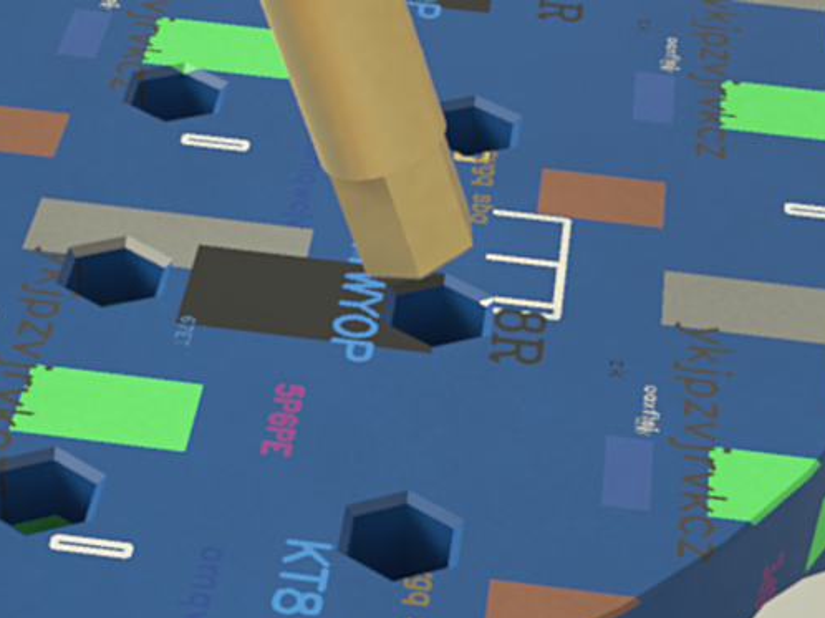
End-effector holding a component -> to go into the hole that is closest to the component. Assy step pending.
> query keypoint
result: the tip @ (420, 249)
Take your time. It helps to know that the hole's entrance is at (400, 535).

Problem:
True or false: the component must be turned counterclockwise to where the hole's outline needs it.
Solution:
False
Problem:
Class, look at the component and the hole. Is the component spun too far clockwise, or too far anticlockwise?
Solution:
anticlockwise
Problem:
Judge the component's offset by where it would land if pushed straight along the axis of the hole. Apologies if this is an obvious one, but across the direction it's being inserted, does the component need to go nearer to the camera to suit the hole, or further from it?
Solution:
further
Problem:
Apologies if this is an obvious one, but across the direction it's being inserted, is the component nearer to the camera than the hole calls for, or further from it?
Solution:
nearer
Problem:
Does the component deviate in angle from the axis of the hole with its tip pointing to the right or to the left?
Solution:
Right
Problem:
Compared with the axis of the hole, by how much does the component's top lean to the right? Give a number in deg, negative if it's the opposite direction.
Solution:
-21
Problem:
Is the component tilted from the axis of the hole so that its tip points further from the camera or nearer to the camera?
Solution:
Nearer
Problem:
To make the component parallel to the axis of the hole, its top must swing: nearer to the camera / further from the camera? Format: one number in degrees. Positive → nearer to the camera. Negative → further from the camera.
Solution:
2
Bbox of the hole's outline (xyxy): [347, 498, 453, 573]
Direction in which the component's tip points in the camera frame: [0.31, 0.71, 0.63]
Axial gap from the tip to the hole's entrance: 31.6 mm
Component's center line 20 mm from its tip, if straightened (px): (440, 24)
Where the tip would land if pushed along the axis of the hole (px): (395, 542)
